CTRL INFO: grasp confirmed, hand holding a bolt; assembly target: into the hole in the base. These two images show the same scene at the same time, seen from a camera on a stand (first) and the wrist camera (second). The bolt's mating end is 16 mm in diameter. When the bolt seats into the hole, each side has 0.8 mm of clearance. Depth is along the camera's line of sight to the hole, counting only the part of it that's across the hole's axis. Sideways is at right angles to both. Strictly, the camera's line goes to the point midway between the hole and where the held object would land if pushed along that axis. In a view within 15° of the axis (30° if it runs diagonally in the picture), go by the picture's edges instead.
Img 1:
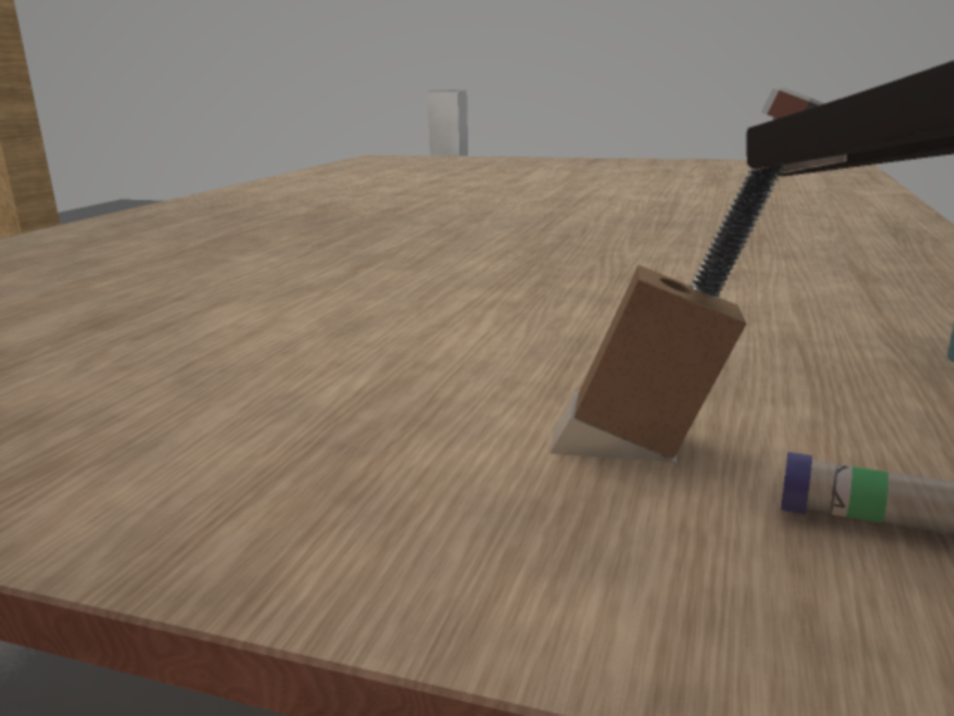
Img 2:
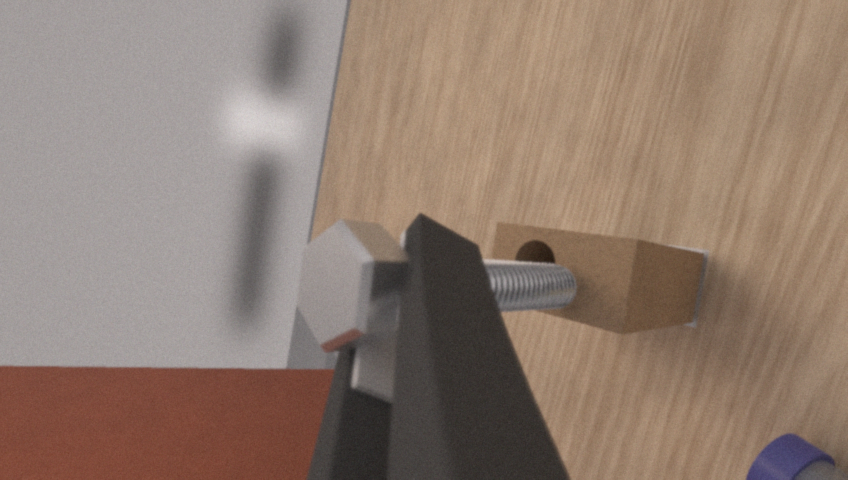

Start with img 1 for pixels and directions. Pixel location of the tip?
(703, 291)
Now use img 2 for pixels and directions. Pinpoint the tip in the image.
(557, 286)
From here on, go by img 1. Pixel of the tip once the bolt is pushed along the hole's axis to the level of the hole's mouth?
(700, 298)
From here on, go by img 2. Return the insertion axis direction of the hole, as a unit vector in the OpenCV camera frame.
[0.71, 0.08, 0.70]
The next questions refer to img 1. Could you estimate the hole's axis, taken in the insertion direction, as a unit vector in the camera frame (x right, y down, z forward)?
[-0.34, 0.86, 0.39]
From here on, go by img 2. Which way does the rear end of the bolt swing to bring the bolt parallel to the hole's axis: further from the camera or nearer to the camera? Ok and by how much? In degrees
0°
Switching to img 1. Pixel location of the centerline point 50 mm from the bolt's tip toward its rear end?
(751, 197)
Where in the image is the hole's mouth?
(675, 285)
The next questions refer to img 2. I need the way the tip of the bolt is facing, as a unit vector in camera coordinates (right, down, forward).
[0.71, 0.07, 0.70]
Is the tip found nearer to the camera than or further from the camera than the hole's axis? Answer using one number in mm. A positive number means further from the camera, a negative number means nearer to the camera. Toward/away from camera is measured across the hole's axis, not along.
-12
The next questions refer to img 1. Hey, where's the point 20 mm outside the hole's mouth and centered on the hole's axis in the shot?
(693, 249)
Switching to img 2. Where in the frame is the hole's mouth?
(534, 262)
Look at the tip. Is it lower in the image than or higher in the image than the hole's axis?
Lower
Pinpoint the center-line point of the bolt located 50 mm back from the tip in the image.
(470, 286)
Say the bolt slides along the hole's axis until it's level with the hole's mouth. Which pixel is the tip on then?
(562, 286)
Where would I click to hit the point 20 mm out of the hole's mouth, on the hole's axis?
(504, 260)
